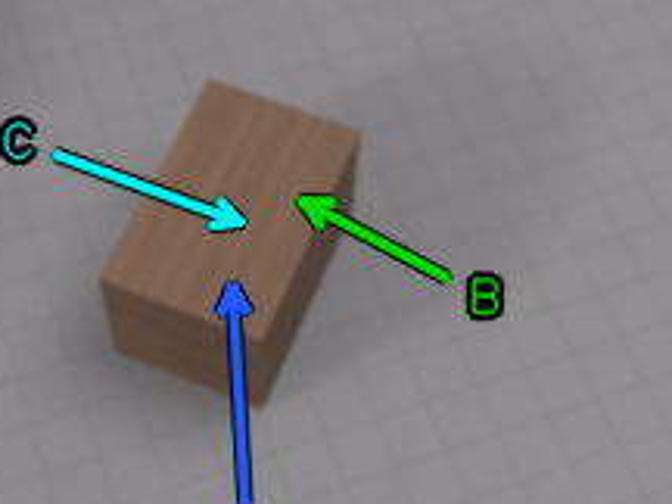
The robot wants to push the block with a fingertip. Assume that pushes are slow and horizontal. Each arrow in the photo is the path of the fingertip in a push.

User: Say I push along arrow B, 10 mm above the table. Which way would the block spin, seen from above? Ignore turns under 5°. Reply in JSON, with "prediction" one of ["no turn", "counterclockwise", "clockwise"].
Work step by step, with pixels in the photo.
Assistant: The push goes from (445, 277) to (303, 201).
In the photo, it goes mostly left.
The center of mass is at (235, 243). Projected to the push's height, it's at (236, 263).
The push's line passes above the center of mass.
Pushing left, above the center of mass, turns it counterclockwise.
Answer: {"prediction": "counterclockwise"}
